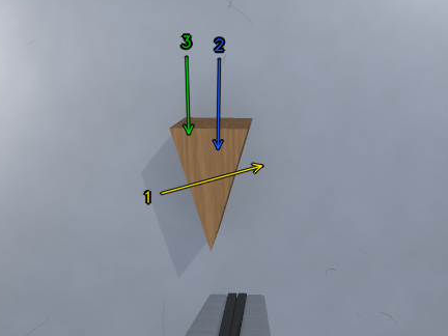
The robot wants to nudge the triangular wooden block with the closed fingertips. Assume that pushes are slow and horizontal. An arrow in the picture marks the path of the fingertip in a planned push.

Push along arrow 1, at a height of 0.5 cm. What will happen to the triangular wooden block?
It slides, and turns counterclockwise by about 70° (seen from above).
